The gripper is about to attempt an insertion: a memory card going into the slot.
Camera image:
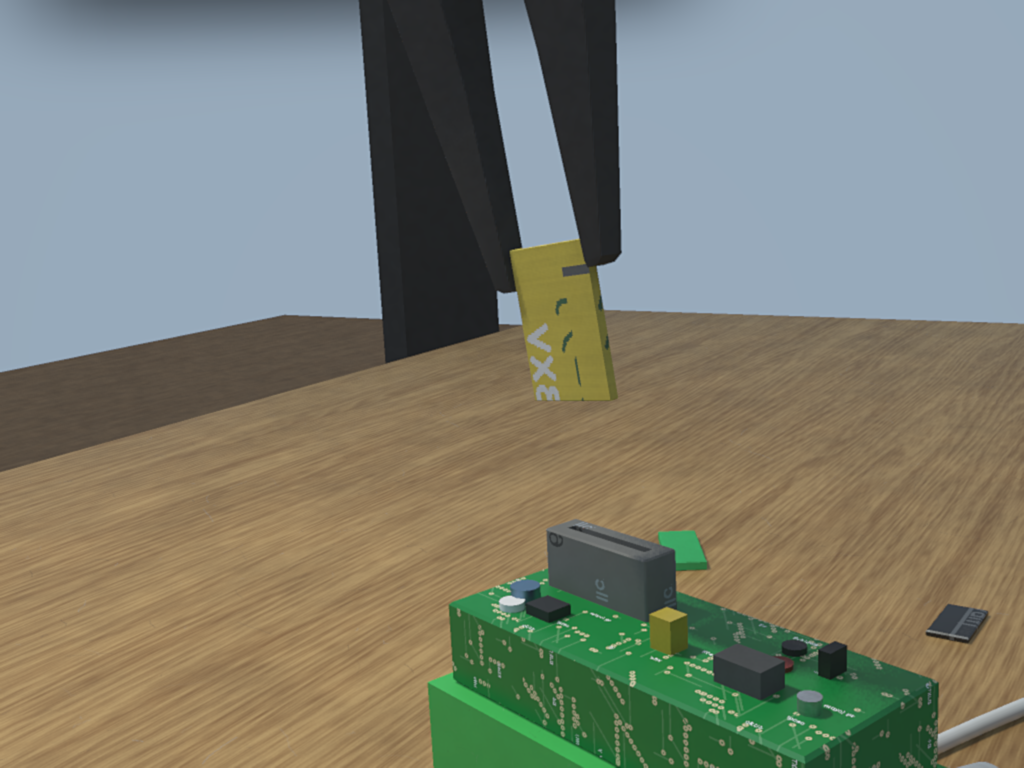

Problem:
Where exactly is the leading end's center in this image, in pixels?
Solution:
(575, 399)
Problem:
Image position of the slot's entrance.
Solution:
(608, 538)
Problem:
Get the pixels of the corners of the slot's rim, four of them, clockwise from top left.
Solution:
(567, 527), (575, 525), (652, 549), (644, 552)
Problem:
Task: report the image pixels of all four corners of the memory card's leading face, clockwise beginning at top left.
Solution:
(535, 400), (543, 398), (618, 398), (610, 401)
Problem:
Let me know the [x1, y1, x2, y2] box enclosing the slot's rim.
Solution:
[567, 525, 652, 552]
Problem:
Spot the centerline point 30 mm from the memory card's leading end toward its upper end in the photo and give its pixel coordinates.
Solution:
(550, 253)
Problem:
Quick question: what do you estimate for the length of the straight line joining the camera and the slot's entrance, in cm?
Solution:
25.6 cm
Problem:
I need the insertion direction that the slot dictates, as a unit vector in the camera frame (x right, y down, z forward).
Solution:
[0.05, 0.98, 0.20]
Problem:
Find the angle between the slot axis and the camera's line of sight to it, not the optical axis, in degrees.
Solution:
70.9 degrees
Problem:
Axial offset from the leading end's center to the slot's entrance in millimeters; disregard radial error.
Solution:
34.8 mm
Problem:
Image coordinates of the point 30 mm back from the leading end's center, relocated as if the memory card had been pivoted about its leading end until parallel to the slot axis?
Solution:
(569, 252)
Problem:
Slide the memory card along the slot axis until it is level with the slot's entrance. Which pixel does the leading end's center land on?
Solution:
(581, 562)
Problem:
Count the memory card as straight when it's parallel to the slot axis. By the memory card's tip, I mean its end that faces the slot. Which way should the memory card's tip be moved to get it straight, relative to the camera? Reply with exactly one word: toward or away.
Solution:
away
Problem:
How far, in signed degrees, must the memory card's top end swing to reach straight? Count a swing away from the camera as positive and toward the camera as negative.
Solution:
-4.2°
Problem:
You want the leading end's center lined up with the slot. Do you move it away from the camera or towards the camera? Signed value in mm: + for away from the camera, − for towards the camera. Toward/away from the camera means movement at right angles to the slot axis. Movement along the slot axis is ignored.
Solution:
14.7
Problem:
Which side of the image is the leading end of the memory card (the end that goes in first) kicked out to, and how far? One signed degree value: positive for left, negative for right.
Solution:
-7.1°
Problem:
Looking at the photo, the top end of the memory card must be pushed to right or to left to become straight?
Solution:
right
